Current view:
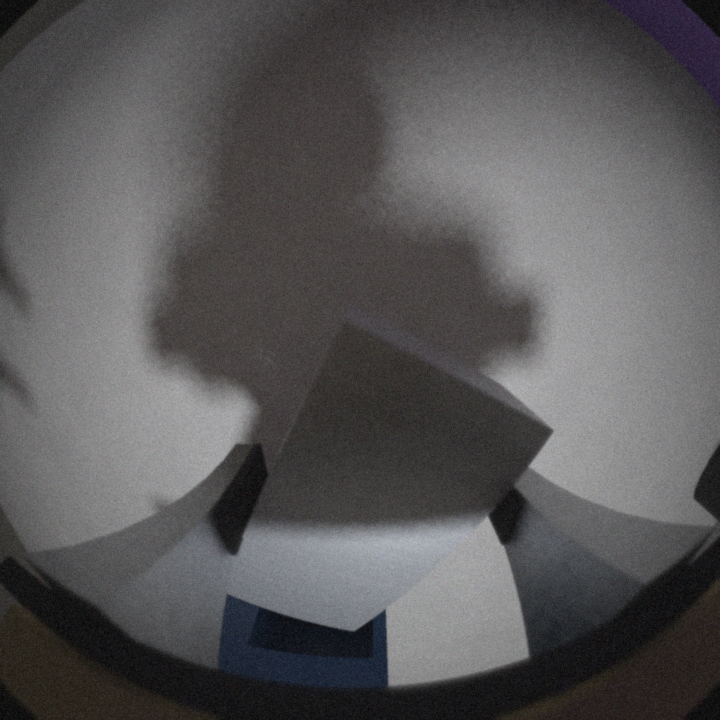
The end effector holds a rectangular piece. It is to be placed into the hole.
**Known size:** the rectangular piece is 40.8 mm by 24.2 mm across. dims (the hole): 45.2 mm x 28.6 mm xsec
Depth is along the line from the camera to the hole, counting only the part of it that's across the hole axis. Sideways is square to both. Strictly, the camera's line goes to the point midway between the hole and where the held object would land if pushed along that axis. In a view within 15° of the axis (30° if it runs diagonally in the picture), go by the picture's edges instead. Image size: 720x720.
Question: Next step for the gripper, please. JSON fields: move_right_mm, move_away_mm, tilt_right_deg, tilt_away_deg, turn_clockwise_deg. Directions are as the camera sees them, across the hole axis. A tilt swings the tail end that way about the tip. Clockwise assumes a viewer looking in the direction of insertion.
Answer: {"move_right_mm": 1.2, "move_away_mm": 0.0, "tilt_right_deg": -26, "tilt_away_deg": 14, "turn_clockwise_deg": 2}

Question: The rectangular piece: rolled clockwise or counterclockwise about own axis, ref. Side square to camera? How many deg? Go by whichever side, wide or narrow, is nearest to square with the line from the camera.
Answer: 22° counterclockwise
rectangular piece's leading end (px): (294, 583)
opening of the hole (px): (312, 623)
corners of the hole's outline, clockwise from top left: (264, 589), (373, 596), (373, 658), (247, 645)
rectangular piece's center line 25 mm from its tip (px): (326, 544)
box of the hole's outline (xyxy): [247, 589, 373, 658]
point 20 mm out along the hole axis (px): (304, 600)
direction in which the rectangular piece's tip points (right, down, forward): [-0.45, 0.86, 0.24]
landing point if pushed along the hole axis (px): (309, 624)
